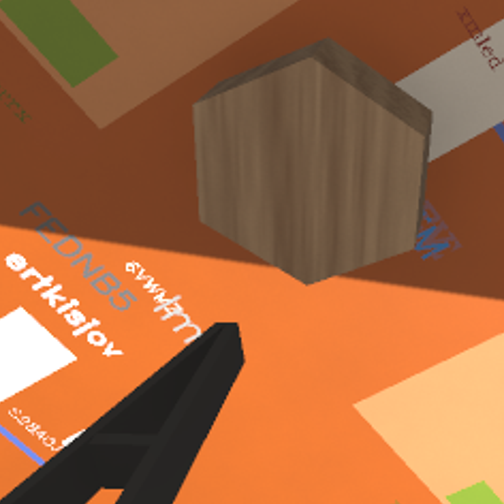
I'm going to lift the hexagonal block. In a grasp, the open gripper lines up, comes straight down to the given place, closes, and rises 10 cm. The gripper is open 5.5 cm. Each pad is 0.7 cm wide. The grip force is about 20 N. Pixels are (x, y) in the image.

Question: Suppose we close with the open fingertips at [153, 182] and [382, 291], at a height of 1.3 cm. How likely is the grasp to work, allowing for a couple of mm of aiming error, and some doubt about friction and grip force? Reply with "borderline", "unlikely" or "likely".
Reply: borderline
